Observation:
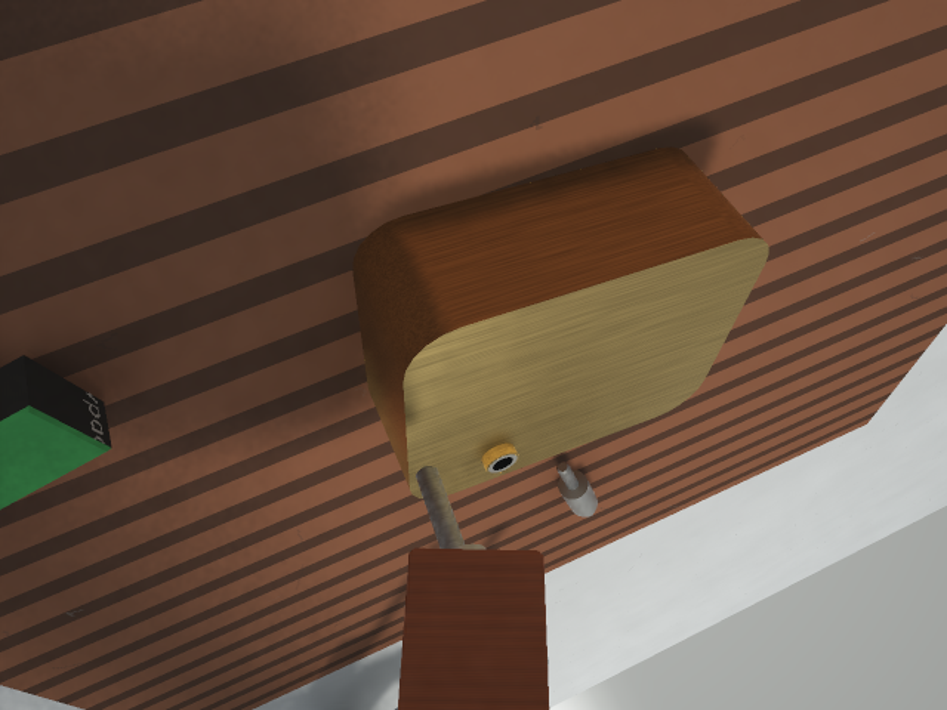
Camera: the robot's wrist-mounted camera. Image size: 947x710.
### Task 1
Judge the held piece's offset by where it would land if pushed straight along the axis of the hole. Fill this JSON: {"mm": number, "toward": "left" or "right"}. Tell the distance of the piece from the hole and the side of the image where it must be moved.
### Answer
{"mm": 13.5, "toward": "right"}

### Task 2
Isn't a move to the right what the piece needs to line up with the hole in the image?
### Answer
Yes

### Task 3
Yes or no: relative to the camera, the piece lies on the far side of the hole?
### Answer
No

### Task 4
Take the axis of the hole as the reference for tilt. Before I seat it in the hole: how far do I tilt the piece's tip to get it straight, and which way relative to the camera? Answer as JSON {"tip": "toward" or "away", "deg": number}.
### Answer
{"tip": "toward", "deg": 7.2}

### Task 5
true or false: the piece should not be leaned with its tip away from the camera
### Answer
true

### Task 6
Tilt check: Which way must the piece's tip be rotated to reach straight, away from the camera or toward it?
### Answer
The tip must be rotated 7.2° toward the camera.

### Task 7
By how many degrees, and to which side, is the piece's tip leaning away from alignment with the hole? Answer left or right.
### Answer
3.0 degrees, right

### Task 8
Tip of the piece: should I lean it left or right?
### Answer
Left.
